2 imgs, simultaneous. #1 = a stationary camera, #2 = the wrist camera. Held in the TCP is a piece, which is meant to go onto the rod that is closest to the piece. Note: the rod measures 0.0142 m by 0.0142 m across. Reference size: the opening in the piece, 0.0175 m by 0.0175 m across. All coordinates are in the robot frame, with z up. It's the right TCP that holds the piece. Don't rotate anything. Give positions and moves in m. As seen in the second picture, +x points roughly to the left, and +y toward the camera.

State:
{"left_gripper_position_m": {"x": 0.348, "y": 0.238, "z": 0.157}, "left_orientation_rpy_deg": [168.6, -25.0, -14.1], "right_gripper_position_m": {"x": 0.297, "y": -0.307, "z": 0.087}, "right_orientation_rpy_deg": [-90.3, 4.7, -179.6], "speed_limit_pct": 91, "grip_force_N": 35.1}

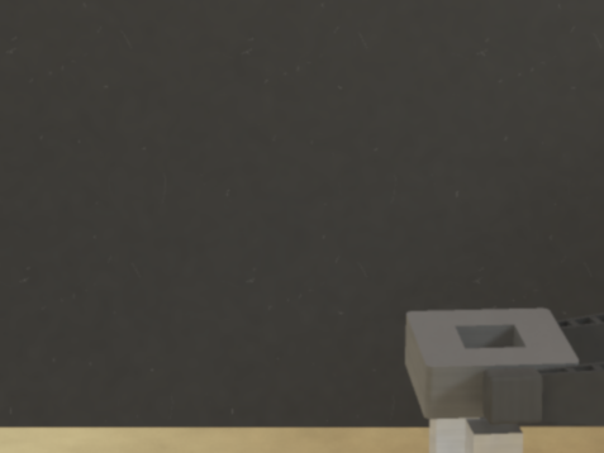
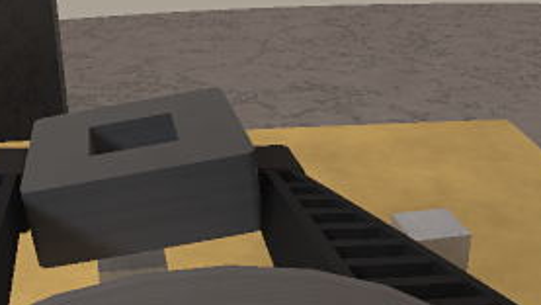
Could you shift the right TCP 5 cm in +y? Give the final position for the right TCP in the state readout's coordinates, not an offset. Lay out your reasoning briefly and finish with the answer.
Now at {"x": 0.297, "y": -0.307, "z": 0.087}
Move by {"x": 0.000, "y": 0.050, "z": 0.000}
x: 0.297 + 0.000 = 0.297
y: -0.307 + 0.050 = -0.257
z: 0.087 + 0.000 = 0.087
So: {"x": 0.297, "y": -0.257, "z": 0.087}
